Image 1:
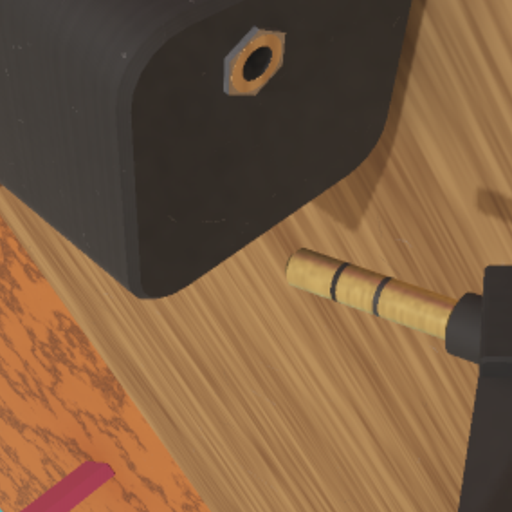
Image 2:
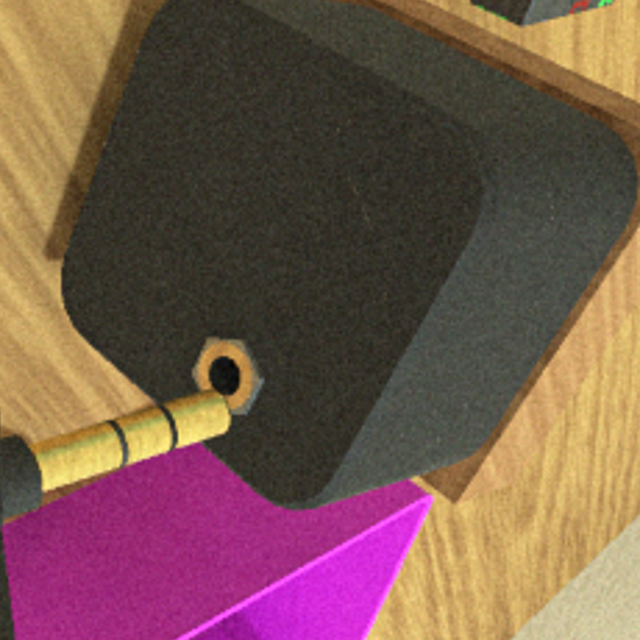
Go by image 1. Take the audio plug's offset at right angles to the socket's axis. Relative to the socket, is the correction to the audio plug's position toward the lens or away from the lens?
Away from the lens

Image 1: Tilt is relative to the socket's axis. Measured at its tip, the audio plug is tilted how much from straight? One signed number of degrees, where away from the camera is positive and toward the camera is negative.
+8°

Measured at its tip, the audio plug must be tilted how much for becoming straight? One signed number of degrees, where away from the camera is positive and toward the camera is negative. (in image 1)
-8°

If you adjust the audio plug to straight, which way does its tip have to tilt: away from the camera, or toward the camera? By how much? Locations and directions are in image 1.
Toward the camera, 8 degrees

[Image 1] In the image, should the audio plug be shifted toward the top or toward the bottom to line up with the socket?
Toward the top

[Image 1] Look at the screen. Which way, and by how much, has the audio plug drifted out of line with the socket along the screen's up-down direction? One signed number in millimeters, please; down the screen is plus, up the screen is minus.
+22.3 mm

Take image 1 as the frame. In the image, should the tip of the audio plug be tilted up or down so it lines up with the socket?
up
